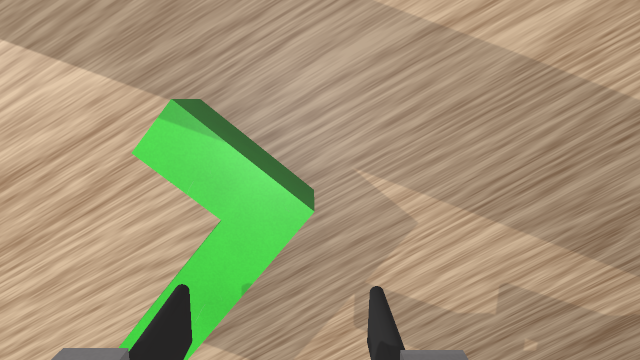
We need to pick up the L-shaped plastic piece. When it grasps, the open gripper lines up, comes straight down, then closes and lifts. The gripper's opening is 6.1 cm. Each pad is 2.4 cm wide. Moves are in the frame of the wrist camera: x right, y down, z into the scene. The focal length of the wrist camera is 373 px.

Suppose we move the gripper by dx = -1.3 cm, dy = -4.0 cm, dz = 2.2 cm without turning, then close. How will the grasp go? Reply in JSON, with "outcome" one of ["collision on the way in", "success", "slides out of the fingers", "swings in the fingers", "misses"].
{"outcome": "success"}
